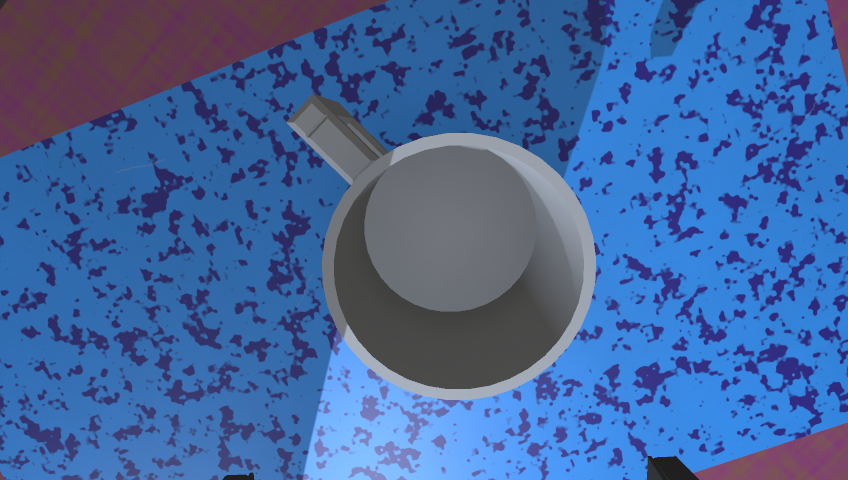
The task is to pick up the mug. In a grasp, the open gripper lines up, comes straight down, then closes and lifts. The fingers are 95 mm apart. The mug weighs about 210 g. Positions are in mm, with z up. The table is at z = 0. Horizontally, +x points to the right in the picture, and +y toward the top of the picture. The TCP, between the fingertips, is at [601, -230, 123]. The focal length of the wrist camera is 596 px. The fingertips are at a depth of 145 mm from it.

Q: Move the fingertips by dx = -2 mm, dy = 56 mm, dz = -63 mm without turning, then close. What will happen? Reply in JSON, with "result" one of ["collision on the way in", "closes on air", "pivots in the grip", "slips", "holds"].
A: {"result": "holds"}

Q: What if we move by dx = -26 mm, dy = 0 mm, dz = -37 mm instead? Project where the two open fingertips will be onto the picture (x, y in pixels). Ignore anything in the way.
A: [206, 416] and [518, 402]

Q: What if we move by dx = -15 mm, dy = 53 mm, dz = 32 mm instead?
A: [105, 316] and [647, 290]

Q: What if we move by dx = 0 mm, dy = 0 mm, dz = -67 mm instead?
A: [310, 377] and [579, 365]
